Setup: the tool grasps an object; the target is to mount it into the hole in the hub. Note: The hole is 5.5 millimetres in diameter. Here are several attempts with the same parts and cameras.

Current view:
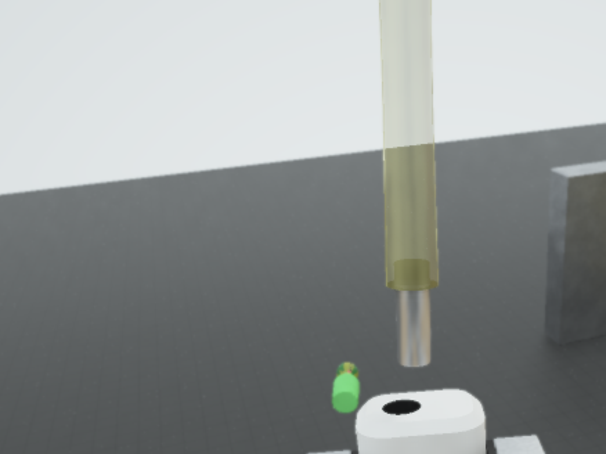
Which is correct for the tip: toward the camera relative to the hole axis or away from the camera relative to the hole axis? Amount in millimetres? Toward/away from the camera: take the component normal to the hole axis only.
Away, 0.6 mm

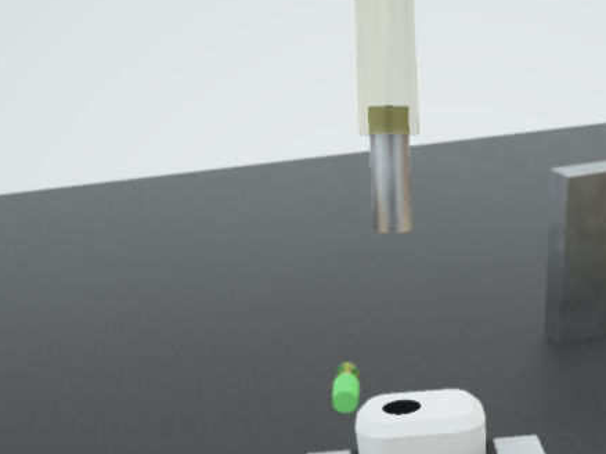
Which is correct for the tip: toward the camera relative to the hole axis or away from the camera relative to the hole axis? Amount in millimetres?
Toward, 3.7 mm

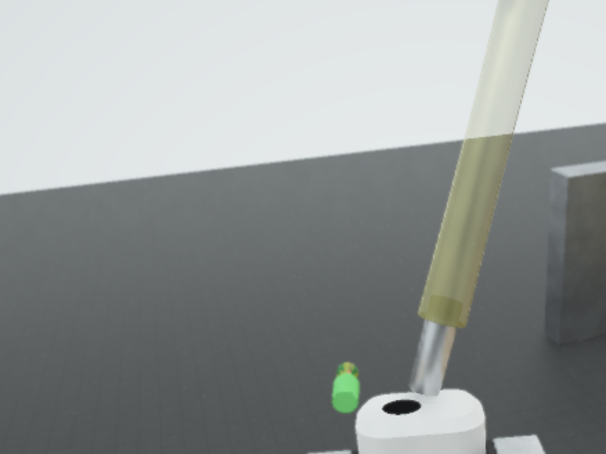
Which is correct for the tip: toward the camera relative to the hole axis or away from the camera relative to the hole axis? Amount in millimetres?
Away, 3.7 mm

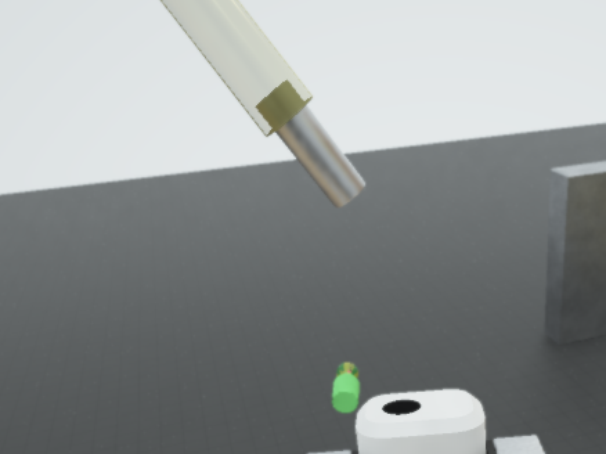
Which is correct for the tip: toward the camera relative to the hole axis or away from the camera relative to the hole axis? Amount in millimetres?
Toward, 2.4 mm
